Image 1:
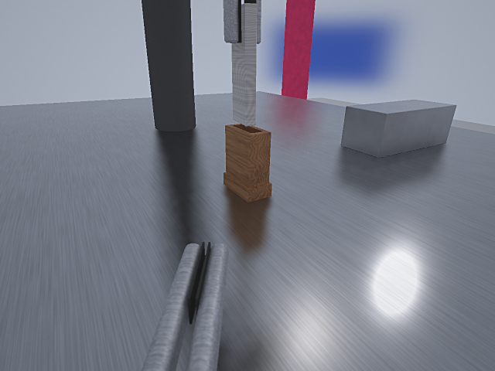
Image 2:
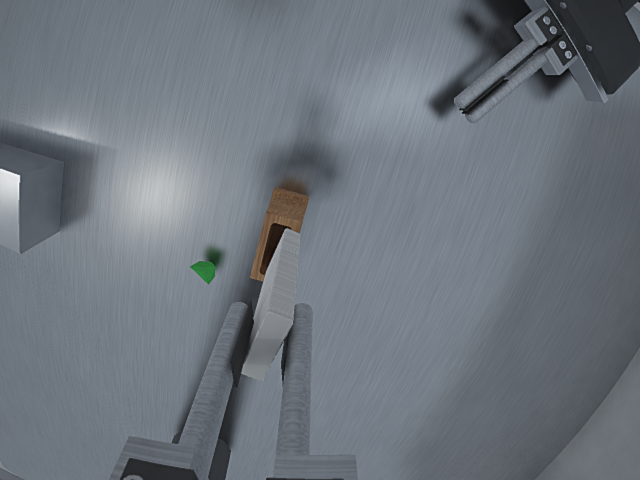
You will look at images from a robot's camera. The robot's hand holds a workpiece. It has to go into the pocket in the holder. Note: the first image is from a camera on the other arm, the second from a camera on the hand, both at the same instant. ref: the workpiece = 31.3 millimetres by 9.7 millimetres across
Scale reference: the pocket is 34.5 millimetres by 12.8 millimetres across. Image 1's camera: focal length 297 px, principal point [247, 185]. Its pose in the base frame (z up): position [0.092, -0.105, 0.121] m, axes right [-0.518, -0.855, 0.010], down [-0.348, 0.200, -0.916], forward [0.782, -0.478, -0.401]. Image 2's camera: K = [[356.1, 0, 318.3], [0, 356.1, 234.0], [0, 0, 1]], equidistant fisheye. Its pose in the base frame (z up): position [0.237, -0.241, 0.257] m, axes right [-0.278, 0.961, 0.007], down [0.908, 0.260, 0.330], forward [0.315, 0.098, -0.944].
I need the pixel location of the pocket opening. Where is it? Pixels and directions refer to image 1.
[247, 128]
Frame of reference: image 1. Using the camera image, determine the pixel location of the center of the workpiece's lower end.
[243, 122]
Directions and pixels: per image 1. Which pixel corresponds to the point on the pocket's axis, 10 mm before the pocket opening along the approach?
[247, 117]
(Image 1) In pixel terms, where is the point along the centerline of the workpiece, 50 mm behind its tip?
[243, 60]
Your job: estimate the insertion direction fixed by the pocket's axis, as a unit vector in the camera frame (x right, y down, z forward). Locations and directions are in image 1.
[-0.01, 0.92, 0.40]
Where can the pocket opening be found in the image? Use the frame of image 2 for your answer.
[275, 251]
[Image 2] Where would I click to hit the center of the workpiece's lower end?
[283, 254]
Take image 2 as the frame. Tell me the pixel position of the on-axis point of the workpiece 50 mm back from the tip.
[274, 297]
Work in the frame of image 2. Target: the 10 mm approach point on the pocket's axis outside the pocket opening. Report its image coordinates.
[273, 257]
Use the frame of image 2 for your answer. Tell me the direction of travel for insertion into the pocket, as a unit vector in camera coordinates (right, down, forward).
[-0.01, -0.33, 0.94]
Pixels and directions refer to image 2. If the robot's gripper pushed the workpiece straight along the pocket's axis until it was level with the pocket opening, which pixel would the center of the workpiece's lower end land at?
[284, 250]
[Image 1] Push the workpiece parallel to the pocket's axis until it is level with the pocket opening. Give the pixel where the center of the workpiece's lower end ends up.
[243, 129]
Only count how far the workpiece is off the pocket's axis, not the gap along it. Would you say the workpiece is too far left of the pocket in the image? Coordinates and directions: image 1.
Yes
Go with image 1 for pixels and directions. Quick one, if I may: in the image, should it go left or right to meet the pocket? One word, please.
right
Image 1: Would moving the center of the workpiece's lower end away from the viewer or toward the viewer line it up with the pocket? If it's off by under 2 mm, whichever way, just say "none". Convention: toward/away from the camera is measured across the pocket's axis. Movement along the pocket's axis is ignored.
Away
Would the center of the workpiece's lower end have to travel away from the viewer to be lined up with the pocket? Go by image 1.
Yes
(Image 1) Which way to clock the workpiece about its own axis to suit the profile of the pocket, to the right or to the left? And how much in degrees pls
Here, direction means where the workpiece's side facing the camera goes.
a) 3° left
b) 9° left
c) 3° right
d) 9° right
d
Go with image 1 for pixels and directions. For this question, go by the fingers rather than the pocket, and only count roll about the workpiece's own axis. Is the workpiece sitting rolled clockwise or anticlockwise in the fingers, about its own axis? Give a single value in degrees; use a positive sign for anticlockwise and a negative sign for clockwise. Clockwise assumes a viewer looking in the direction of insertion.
-25
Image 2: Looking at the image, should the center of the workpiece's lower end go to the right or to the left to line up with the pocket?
Left
